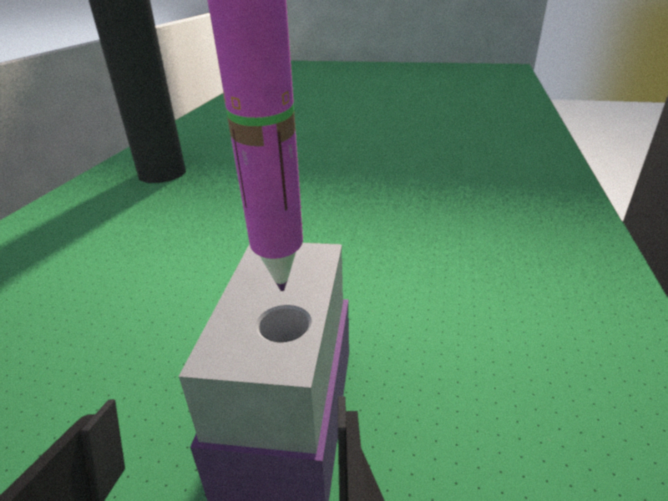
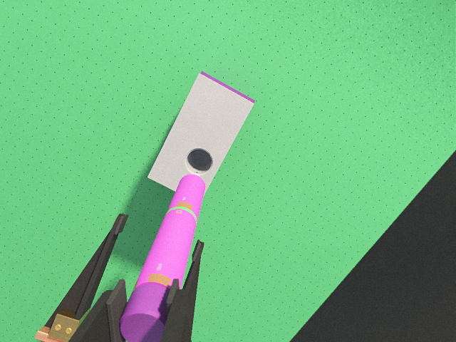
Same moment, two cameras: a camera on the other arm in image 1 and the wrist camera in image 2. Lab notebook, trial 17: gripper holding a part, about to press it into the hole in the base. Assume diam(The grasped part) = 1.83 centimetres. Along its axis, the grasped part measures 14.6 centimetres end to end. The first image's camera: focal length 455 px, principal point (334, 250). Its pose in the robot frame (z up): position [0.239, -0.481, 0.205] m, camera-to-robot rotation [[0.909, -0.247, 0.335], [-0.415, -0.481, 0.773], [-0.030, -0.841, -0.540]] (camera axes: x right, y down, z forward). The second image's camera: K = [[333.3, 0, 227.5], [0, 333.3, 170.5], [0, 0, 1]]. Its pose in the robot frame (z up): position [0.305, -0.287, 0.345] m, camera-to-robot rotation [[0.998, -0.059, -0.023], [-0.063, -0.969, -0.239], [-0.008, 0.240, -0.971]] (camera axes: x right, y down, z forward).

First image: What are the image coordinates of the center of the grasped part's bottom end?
(282, 289)
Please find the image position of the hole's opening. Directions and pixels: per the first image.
(283, 322)
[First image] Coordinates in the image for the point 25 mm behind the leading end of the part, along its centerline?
(276, 238)
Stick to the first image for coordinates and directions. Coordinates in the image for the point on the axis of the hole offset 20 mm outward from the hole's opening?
(279, 283)
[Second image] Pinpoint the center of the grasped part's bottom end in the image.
(196, 173)
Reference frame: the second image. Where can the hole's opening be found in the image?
(198, 161)
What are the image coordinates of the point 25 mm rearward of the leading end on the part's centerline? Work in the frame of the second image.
(192, 186)
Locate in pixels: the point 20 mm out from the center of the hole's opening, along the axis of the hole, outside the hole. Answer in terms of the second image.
(196, 167)
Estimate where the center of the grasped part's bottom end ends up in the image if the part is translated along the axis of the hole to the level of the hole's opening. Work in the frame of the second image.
(199, 167)
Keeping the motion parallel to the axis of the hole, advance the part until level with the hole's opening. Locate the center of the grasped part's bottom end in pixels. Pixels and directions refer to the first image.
(286, 329)
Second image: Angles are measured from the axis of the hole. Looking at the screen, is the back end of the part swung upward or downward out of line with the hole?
downward
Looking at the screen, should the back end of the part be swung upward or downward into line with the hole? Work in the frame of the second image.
upward
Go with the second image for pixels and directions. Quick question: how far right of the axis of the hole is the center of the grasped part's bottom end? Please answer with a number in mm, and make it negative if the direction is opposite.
0.1
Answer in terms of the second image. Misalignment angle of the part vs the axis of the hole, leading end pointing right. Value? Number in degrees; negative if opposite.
2
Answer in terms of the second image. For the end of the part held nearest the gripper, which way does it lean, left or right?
left
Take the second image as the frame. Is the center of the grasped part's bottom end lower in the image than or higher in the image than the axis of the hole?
Lower
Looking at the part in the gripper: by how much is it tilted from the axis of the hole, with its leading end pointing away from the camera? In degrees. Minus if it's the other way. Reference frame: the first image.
8
